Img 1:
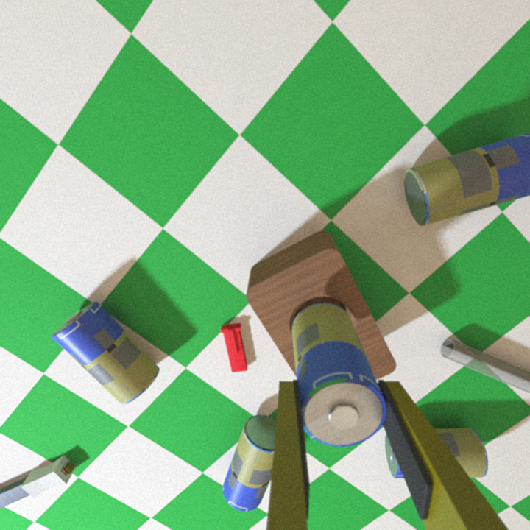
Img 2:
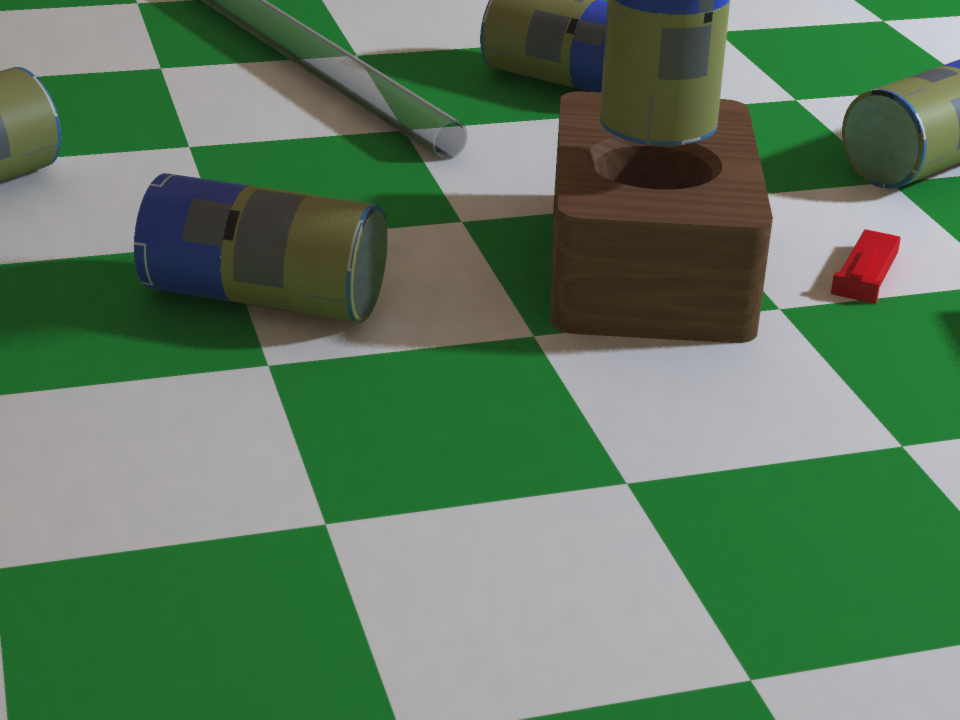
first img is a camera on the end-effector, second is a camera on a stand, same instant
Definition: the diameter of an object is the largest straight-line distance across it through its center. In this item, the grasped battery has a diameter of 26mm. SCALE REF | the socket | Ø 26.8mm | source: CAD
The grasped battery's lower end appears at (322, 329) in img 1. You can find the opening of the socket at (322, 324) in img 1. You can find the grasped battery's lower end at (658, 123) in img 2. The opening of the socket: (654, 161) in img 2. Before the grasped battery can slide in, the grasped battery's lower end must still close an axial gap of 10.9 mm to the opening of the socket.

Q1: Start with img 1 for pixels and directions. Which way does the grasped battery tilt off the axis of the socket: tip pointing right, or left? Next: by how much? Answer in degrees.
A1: 0.4 degrees left

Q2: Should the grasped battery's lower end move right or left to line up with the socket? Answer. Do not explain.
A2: right

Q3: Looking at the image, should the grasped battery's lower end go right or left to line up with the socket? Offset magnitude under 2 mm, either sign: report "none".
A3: none

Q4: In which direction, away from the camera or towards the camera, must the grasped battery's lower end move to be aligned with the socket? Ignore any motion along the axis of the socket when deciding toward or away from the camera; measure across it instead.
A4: away

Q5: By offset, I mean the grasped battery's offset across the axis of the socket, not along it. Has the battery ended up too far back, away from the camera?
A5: No
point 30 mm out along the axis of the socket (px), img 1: (332, 364)
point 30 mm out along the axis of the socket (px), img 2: (666, 34)
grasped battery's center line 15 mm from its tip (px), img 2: (663, 59)
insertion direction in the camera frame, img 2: [-0.04, 0.86, 0.50]
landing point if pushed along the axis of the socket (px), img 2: (653, 168)
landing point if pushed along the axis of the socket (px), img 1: (319, 317)
